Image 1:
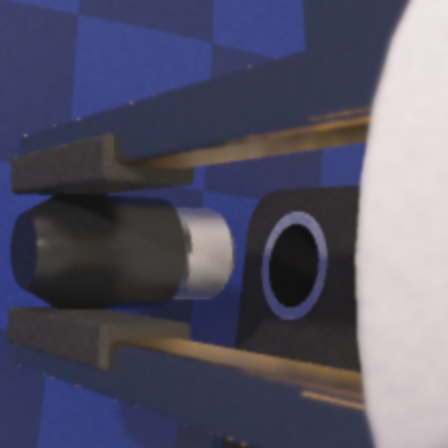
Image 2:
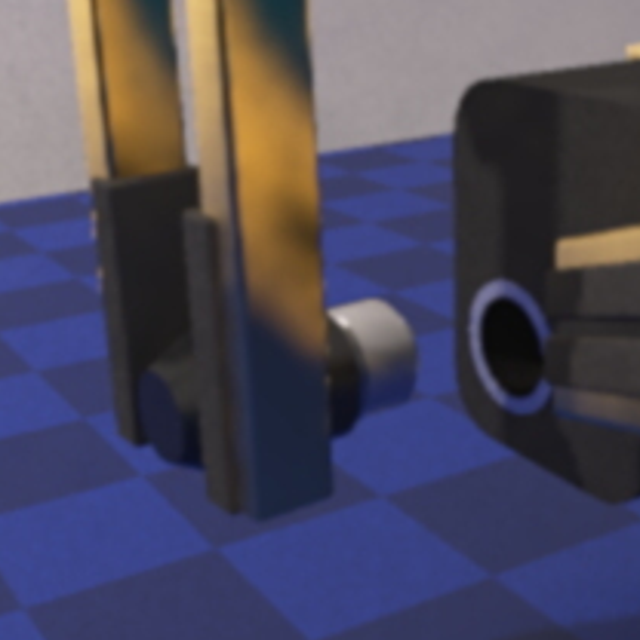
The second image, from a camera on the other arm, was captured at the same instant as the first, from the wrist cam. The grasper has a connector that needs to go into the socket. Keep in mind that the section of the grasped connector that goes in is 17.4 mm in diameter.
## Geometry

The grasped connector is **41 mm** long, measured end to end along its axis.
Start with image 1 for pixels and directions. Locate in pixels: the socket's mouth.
(293, 265)
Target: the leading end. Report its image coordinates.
(218, 254)
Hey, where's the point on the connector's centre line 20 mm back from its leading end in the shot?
(129, 252)
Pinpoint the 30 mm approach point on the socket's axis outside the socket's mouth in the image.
(174, 250)
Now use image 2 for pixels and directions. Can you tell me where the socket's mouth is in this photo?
(510, 347)
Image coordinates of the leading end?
(395, 350)
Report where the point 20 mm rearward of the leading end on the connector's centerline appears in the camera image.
(288, 381)
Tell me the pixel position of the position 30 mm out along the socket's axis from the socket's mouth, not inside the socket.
(355, 387)
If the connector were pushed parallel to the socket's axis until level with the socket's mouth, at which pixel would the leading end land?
(510, 322)
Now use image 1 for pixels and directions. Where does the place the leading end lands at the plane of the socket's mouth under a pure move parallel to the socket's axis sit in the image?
(306, 265)
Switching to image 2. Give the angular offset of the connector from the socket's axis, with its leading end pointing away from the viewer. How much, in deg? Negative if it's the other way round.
+4
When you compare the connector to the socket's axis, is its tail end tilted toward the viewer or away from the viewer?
toward
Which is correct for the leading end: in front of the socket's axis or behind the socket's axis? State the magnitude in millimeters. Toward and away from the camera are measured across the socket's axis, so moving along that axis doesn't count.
in front, 1.8 mm
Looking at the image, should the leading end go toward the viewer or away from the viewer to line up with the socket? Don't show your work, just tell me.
away
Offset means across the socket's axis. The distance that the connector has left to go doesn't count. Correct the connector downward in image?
Yes
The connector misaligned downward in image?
No
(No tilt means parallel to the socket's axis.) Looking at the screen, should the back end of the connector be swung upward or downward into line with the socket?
upward
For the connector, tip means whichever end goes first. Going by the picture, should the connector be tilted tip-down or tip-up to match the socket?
tip-down
